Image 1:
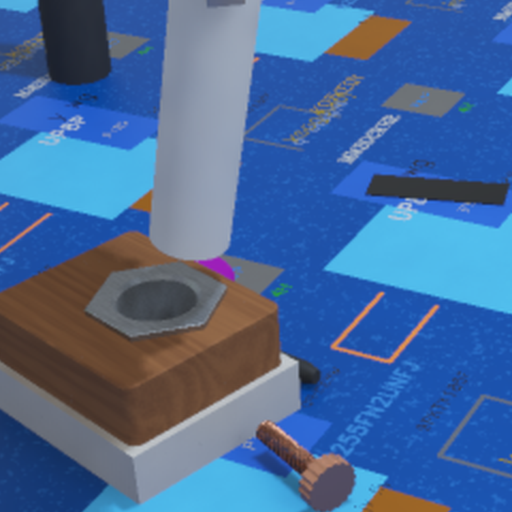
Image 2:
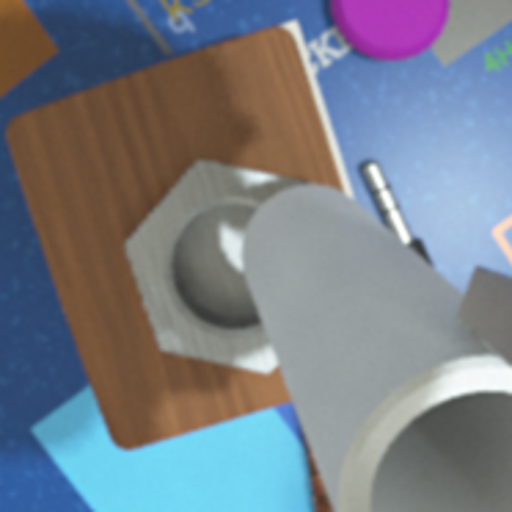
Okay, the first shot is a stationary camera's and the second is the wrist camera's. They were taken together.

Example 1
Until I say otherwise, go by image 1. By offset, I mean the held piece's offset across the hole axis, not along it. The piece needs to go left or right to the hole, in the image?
Left
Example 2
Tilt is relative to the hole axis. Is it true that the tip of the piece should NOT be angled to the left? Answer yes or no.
yes
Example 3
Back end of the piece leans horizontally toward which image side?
Right
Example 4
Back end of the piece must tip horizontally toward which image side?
Left
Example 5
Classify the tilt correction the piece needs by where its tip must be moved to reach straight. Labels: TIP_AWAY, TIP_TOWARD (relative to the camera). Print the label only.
TIP_TOWARD
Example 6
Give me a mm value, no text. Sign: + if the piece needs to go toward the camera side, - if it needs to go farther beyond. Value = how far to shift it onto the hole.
12.5
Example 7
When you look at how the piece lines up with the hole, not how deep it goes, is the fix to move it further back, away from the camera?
No
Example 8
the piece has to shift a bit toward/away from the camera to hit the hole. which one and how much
toward, 12.5 mm
